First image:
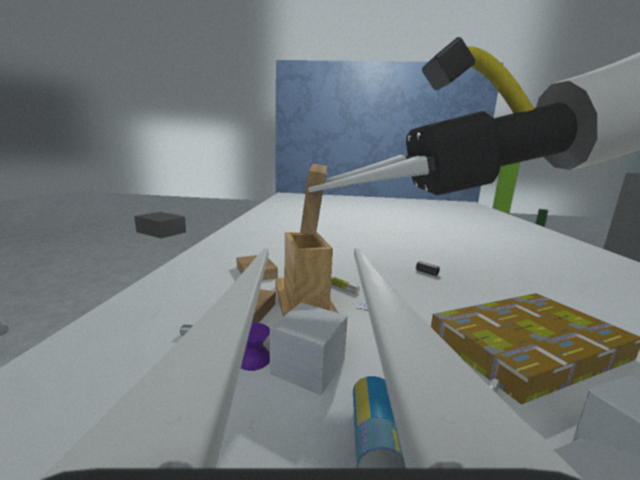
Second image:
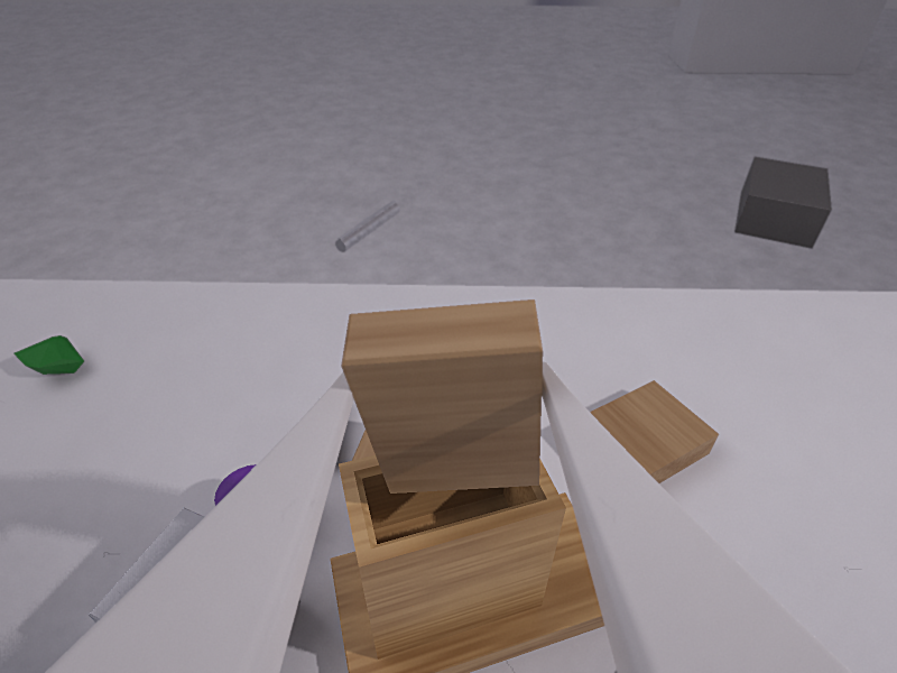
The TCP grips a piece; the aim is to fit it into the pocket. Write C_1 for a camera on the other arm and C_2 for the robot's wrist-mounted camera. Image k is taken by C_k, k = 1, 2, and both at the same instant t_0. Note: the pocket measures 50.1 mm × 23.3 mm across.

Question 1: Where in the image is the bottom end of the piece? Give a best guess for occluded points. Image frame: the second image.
[463, 466]
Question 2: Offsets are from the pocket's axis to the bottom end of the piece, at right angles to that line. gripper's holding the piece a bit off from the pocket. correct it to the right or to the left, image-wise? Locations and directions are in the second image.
to the left
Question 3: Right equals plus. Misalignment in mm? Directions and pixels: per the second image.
4 mm
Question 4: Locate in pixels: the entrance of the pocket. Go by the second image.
[448, 485]
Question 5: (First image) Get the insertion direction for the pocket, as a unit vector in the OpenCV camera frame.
[-0.04, 0.96, 0.26]
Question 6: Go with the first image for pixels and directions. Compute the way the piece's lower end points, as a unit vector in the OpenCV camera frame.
[-0.14, 0.92, 0.37]
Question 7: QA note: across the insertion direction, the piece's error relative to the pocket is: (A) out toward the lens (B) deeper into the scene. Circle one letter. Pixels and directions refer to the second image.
A
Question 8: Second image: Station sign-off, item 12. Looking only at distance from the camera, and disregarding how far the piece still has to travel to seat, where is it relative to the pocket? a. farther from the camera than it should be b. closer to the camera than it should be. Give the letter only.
b
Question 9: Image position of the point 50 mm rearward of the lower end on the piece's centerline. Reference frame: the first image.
[317, 177]
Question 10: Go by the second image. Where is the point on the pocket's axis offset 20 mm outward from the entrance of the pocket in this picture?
[448, 444]
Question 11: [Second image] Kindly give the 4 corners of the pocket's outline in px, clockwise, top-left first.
[361, 474], [509, 437], [538, 495], [376, 540]
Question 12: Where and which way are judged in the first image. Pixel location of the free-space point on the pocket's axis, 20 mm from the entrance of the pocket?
[307, 220]
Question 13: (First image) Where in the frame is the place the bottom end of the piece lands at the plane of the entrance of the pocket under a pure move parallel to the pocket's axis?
[309, 238]
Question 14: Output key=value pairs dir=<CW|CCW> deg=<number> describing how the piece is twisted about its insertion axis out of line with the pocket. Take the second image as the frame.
dir=CW deg=17.3
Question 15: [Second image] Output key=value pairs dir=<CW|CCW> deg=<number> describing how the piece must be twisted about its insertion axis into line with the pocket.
dir=CCW deg=17.3
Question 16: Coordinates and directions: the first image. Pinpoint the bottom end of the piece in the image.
[309, 226]
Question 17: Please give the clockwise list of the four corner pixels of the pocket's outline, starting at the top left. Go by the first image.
[291, 233], [312, 232], [324, 246], [300, 247]
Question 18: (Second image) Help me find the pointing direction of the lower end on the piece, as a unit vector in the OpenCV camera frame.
[0.10, 0.67, 0.73]
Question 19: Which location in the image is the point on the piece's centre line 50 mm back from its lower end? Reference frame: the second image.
[444, 356]
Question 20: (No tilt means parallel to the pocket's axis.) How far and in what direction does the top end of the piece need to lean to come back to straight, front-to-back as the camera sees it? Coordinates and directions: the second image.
6.9° away from the camera
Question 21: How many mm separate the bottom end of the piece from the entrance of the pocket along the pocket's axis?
12 mm
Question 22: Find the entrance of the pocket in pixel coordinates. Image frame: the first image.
[306, 239]
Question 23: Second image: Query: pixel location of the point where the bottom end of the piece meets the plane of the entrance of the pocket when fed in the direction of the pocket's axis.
[462, 490]
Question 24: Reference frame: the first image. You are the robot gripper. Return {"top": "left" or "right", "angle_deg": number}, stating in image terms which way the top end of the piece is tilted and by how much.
{"top": "right", "angle_deg": 6.2}
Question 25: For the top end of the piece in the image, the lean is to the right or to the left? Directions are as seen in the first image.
right
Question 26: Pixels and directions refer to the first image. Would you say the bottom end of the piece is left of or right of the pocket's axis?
right
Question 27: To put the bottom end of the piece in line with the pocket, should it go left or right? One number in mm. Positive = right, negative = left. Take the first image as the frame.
-2
